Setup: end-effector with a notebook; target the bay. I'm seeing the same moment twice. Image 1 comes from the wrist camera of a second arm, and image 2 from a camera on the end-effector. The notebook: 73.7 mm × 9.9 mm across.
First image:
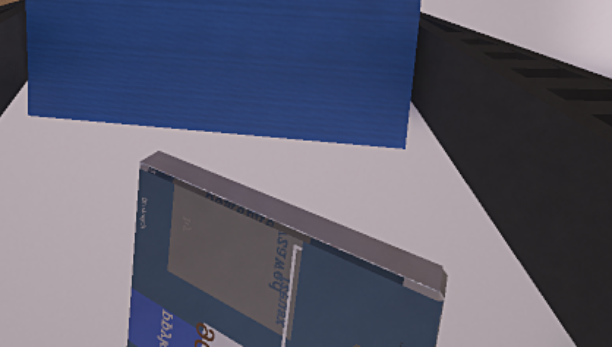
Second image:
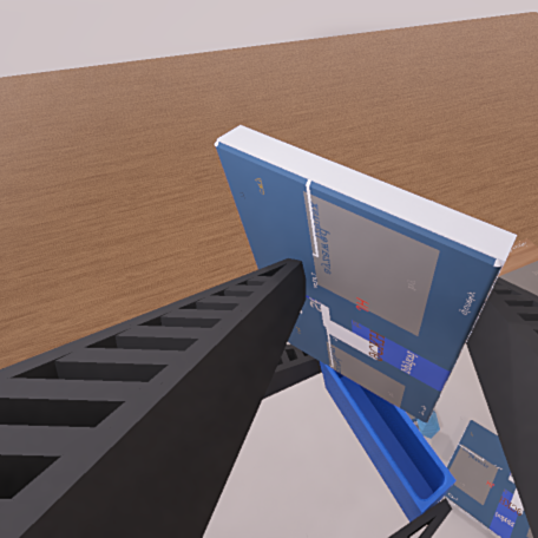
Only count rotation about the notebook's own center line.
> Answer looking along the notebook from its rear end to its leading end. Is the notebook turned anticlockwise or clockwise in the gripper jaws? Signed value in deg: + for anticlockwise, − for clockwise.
-28.1

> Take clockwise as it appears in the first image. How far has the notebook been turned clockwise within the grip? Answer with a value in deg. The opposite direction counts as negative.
-28.1

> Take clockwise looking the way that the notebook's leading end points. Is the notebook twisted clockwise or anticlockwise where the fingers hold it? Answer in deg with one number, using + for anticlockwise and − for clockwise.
-28.1

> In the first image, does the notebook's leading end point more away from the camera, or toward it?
Toward
